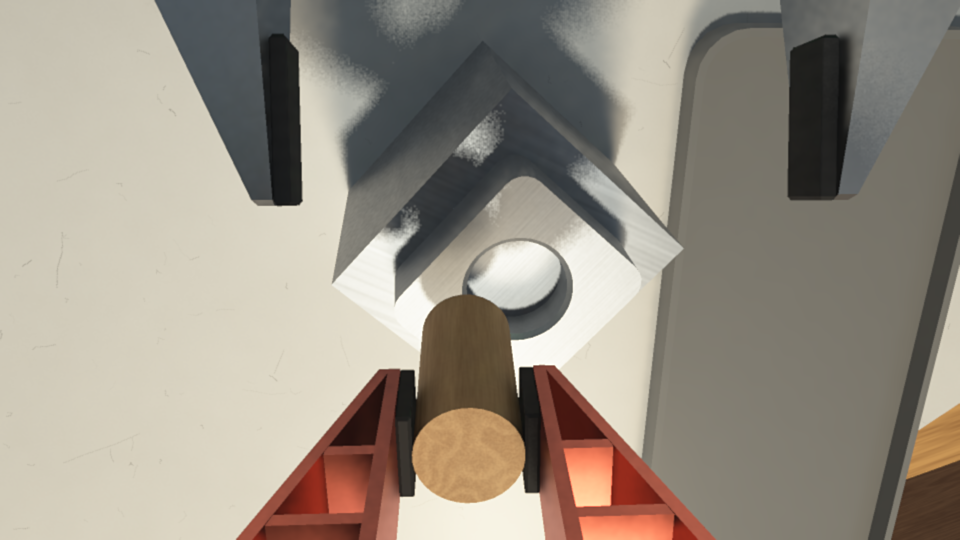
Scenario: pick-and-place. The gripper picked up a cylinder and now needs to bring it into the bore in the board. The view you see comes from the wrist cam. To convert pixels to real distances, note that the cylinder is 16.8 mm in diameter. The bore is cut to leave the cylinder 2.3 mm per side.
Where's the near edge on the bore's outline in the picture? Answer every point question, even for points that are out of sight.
(507, 244)
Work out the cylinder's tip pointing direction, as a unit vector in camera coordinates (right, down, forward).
[-0.03, -0.38, 0.92]
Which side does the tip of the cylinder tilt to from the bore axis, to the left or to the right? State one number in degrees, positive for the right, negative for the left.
+3
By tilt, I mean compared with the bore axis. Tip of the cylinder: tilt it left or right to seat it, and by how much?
Left by 3°
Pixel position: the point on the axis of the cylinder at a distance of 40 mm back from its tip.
(468, 455)
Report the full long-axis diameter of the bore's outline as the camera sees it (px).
102 px
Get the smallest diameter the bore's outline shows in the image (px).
91 px
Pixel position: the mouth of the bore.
(517, 290)
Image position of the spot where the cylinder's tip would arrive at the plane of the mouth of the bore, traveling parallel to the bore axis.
(459, 295)
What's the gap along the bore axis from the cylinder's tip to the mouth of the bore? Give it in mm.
18.1 mm
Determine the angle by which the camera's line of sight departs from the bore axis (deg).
25°
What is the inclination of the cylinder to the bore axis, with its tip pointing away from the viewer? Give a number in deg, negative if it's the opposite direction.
+1
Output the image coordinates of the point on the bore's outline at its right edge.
(567, 279)
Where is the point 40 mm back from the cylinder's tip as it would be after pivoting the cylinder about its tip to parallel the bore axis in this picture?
(484, 455)
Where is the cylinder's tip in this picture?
(465, 334)
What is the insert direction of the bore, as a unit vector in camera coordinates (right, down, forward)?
[-0.08, -0.38, 0.92]
